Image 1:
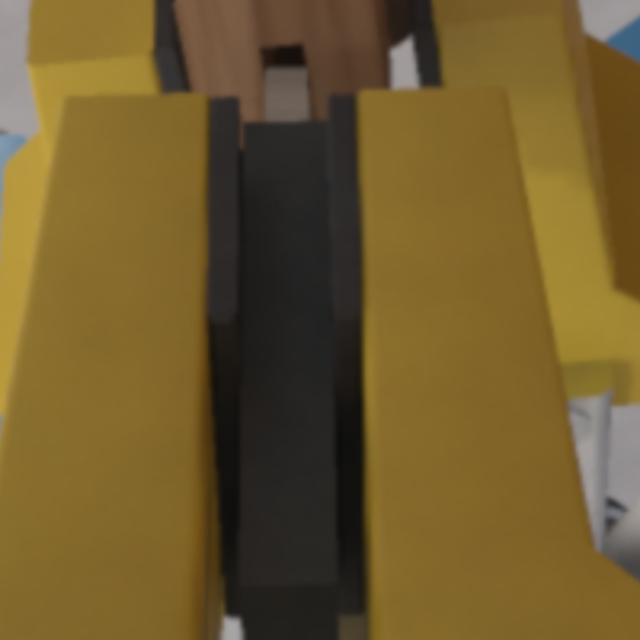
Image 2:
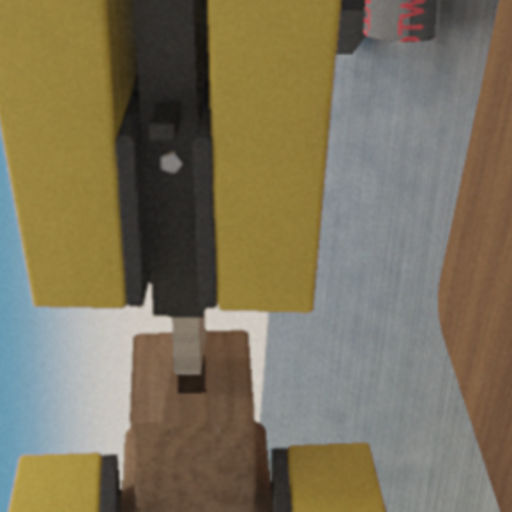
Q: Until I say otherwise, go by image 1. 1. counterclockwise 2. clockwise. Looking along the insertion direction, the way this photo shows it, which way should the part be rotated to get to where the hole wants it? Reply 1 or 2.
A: 1
